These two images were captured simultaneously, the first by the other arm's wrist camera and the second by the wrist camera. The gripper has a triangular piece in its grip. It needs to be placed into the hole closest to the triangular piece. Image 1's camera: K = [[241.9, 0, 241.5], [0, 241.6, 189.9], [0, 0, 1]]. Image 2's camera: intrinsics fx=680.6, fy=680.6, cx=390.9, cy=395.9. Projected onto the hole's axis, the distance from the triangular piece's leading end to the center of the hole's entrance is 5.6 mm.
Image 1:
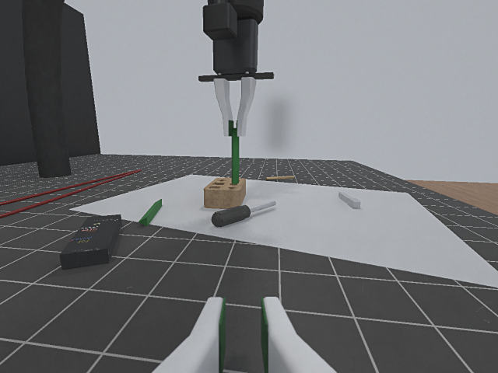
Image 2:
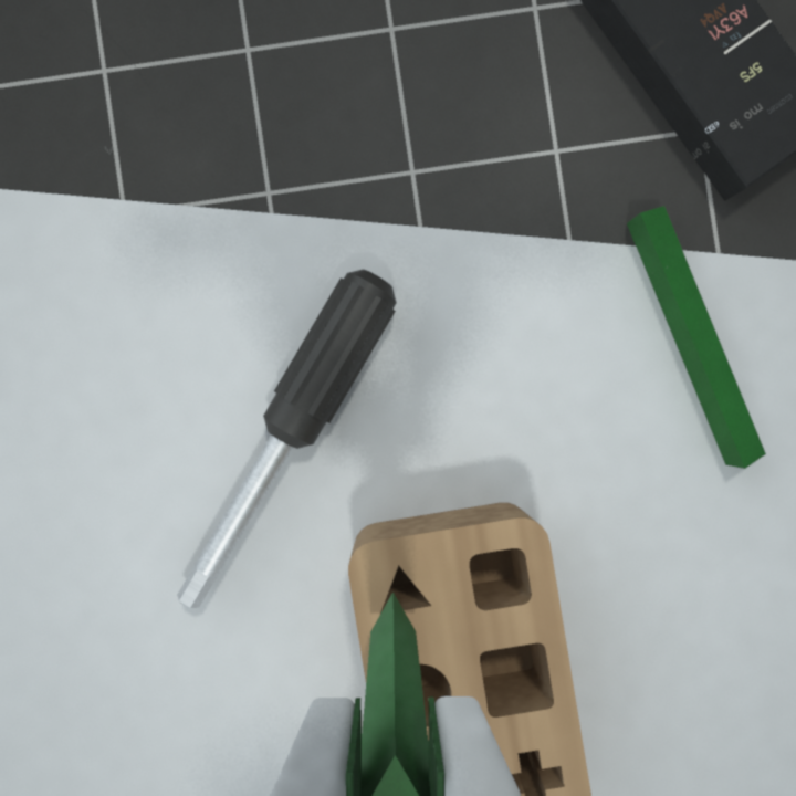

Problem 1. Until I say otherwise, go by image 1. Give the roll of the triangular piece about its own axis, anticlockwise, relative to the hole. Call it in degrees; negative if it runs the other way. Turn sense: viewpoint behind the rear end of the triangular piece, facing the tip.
-9
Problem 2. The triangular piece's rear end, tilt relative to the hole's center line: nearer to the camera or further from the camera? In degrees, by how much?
0°
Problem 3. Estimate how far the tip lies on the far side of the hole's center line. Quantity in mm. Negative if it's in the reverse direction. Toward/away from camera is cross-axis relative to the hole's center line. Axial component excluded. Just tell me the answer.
3
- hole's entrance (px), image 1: [231, 188]
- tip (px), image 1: [234, 183]
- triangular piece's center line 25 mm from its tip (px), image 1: [234, 165]
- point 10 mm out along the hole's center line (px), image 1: [231, 180]
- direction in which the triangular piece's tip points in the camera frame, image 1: [-0.01, 0.97, 0.23]
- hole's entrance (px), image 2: [403, 595]
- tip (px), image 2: [393, 618]
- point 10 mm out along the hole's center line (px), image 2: [404, 607]
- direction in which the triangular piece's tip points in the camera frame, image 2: [0.00, 0.01, 1.00]
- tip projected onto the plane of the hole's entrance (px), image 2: [393, 610]
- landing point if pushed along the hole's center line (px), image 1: [234, 187]
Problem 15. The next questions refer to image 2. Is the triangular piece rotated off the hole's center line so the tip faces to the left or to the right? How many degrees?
0°
